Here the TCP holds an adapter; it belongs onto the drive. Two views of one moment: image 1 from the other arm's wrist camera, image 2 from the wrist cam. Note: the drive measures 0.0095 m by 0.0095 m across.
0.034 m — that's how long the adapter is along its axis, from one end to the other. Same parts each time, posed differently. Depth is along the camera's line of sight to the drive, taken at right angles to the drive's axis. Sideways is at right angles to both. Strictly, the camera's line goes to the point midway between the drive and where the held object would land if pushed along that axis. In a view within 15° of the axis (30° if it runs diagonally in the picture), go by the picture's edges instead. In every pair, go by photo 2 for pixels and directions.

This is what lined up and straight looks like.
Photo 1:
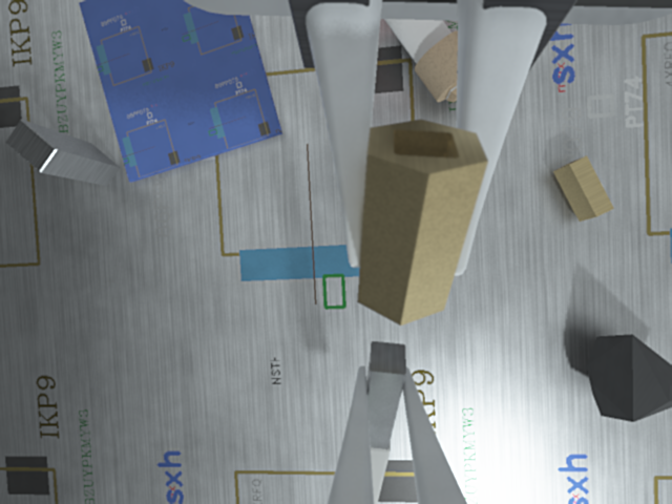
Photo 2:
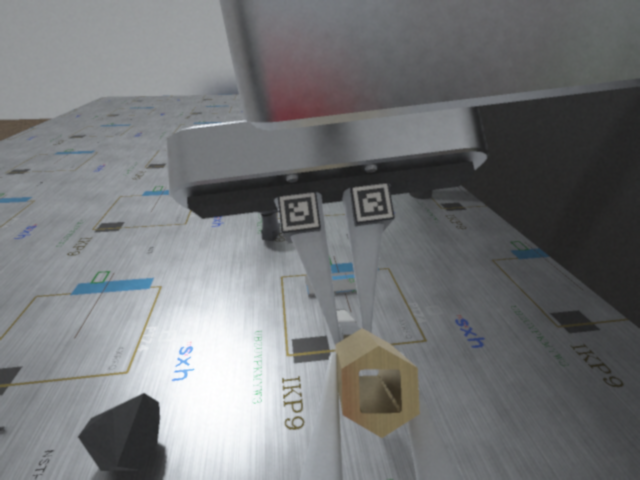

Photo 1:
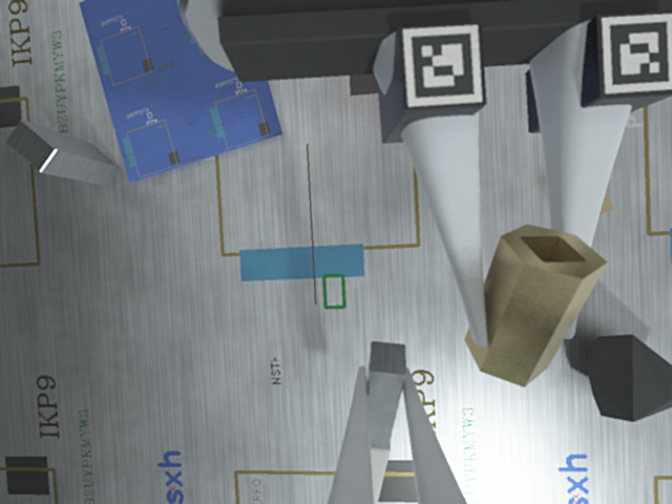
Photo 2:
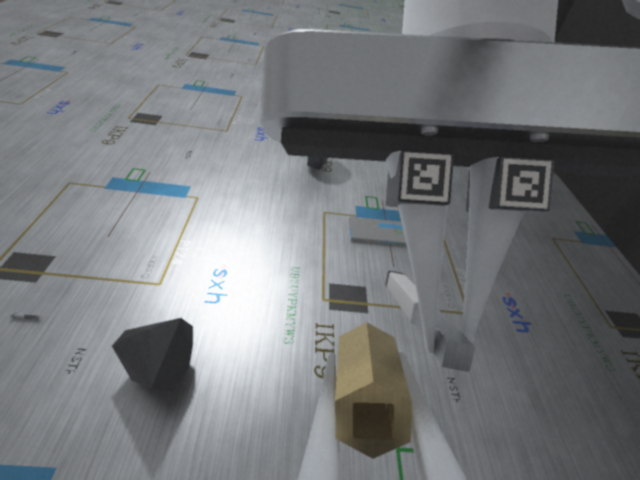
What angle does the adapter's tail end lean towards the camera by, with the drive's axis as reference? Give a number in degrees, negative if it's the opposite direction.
-4
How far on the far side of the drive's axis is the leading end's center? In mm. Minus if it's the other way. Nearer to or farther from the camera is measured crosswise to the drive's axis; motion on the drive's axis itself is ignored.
-16
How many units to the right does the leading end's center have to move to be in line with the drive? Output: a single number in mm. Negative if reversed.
26
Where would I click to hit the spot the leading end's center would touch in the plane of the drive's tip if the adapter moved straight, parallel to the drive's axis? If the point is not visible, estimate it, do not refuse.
(366, 349)
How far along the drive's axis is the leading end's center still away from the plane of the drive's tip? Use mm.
1 mm

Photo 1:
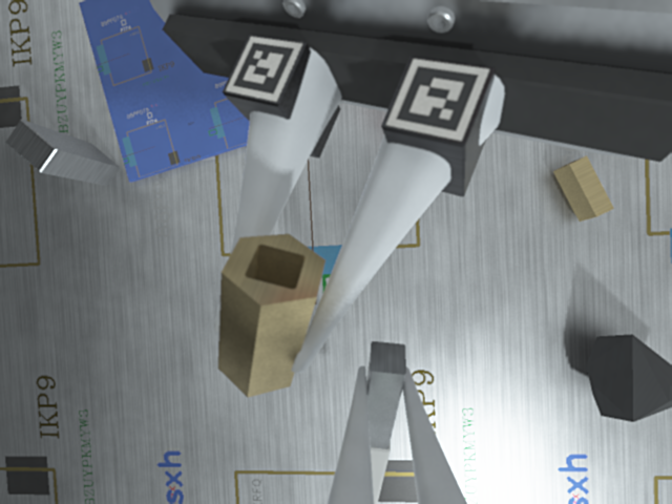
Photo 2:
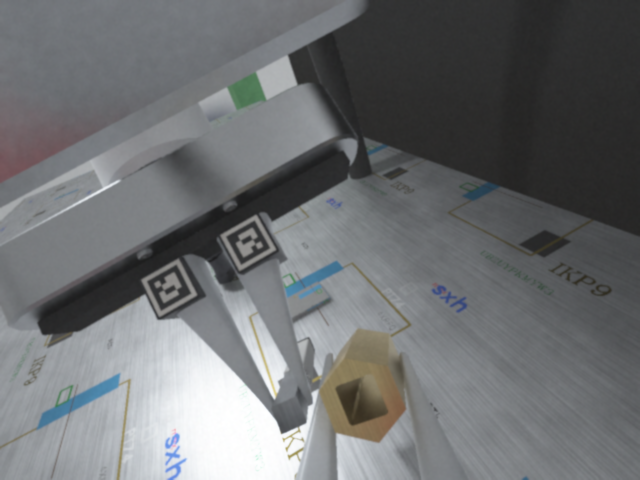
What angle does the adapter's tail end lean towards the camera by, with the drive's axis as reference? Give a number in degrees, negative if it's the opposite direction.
-4
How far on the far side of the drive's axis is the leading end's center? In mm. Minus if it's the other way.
-17
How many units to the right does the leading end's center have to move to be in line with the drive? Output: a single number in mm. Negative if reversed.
-29
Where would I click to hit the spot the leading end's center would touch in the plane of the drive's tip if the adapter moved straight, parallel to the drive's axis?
(368, 355)
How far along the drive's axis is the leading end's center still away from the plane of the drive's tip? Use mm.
3 mm

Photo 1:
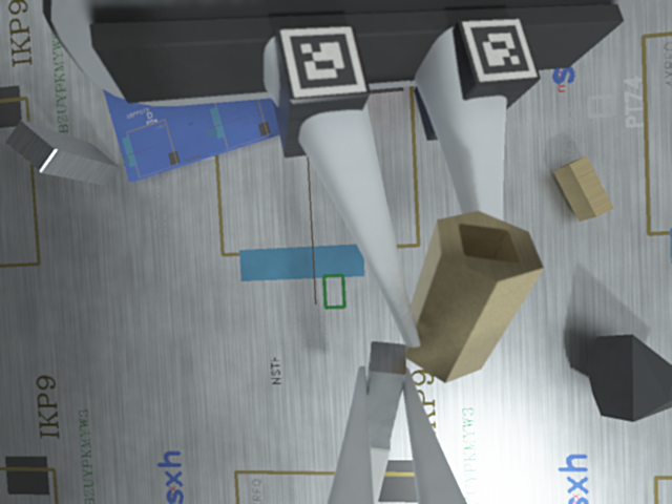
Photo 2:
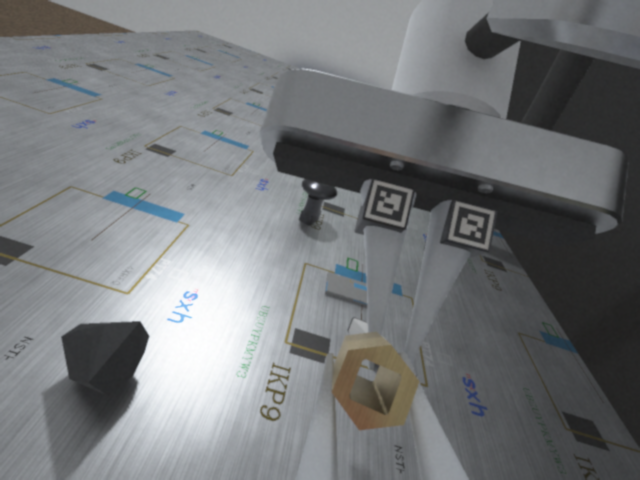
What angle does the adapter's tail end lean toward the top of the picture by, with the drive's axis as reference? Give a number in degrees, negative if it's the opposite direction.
2
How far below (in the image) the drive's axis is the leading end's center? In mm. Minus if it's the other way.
-5
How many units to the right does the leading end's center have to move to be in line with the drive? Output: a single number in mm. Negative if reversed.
11
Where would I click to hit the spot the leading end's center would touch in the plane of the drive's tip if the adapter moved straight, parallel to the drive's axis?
(362, 356)
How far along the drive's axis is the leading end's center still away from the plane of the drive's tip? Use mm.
8 mm

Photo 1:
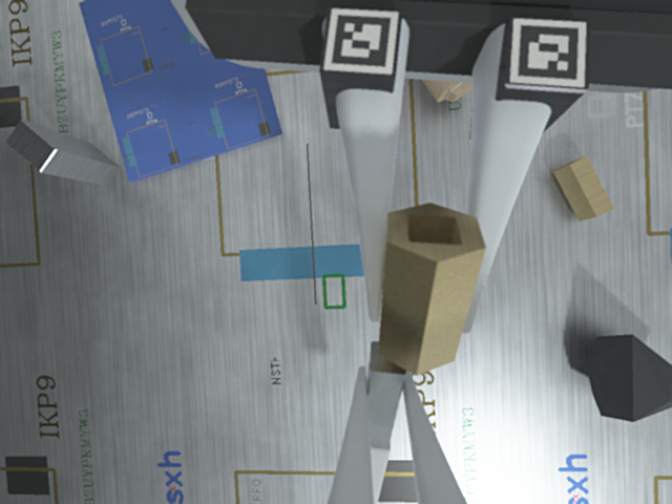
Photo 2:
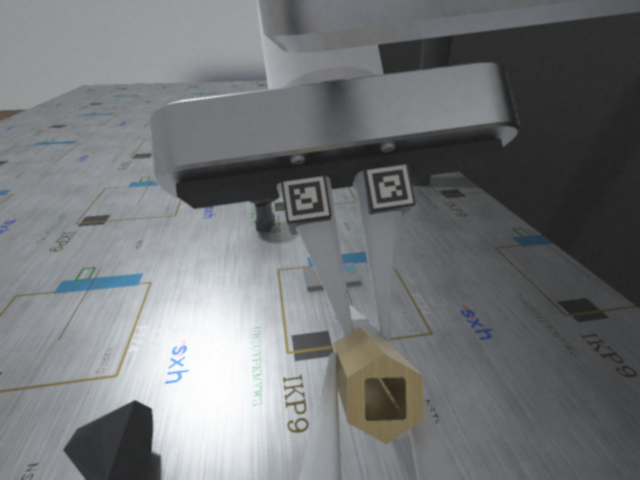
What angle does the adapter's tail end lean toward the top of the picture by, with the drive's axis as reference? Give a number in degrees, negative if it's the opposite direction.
-3
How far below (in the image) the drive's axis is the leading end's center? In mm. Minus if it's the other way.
0
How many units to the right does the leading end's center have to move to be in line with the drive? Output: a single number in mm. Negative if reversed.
6
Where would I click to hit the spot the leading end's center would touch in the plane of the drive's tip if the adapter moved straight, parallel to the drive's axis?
(357, 352)
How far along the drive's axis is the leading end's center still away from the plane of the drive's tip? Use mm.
8 mm

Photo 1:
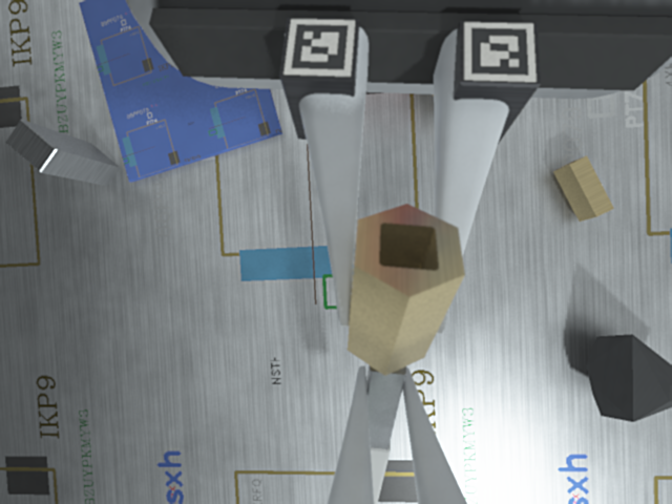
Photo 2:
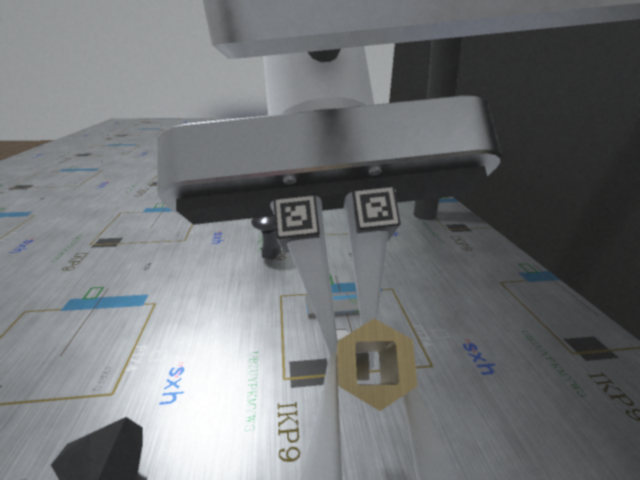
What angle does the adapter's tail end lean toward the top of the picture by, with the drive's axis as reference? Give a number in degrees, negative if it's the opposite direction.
11
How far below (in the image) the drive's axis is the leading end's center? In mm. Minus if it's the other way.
-1
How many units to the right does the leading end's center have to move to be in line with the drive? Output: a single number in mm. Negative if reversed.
-2
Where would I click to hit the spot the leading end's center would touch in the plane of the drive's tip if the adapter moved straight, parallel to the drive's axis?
(360, 362)
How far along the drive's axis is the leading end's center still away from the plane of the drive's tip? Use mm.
11 mm
